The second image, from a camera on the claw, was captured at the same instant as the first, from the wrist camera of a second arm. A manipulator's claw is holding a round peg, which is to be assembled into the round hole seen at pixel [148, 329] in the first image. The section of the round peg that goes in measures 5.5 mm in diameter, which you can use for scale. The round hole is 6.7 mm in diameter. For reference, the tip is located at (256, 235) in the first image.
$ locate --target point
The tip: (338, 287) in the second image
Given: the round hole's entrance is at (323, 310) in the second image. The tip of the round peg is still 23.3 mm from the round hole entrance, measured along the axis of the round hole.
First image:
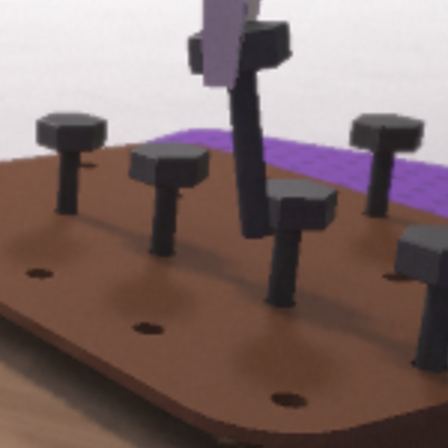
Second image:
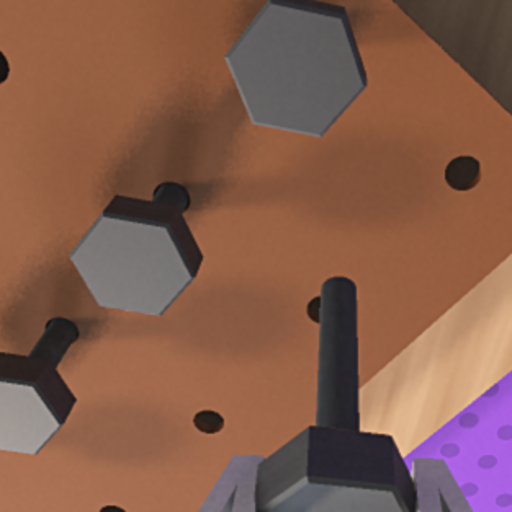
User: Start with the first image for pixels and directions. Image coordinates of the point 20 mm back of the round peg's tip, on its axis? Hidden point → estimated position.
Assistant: (247, 133)
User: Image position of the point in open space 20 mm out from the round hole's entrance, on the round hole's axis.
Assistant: (156, 235)
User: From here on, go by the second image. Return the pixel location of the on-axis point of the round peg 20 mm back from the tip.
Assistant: (338, 387)
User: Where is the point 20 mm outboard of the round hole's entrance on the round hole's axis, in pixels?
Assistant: (319, 372)
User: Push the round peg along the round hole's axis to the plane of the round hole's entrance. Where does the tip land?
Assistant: (341, 222)
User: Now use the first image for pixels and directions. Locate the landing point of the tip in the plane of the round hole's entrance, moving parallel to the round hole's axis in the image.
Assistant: (244, 349)
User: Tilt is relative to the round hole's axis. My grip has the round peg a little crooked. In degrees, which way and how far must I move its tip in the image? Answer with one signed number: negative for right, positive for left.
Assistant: 10°
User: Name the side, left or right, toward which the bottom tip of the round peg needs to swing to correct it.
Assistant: left
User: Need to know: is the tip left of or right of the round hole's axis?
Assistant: right
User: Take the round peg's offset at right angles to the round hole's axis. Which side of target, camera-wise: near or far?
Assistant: Near.
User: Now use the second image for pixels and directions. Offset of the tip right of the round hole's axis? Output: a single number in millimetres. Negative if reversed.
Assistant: 2.4
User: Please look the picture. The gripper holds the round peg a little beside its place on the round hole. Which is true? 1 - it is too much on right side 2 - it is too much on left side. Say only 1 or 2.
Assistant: 1
